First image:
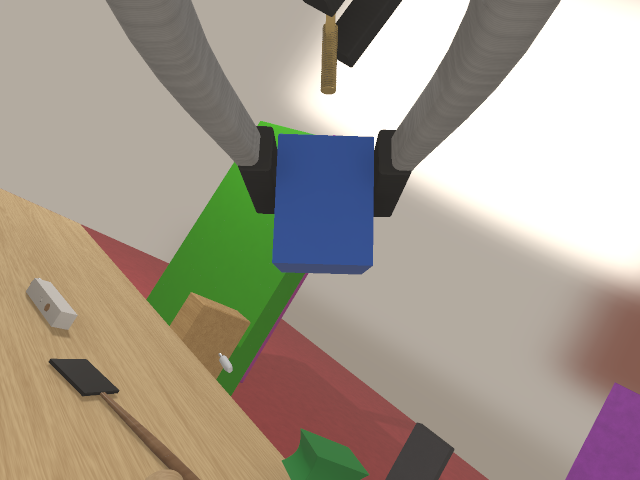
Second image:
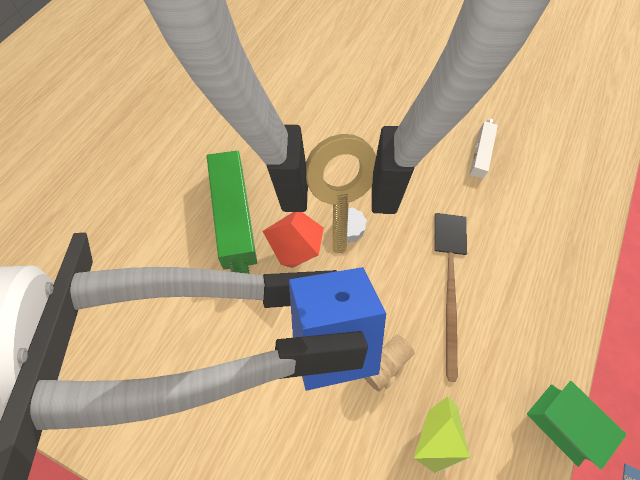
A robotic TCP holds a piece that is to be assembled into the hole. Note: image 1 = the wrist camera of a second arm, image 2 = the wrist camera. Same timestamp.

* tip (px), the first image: [328, 91]
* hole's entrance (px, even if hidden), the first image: [328, 156]
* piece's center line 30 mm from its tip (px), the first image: [330, 19]
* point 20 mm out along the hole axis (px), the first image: [329, 106]
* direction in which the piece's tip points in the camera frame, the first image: [-0.03, 0.98, -0.17]
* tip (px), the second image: [339, 249]
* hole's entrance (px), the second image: [341, 295]
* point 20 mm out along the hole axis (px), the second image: [343, 260]
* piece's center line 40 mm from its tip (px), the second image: [342, 159]
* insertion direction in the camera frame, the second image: [0.00, 0.81, 0.59]
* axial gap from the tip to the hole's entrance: 25 mm
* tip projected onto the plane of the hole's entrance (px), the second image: [338, 295]
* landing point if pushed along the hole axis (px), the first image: [326, 155]
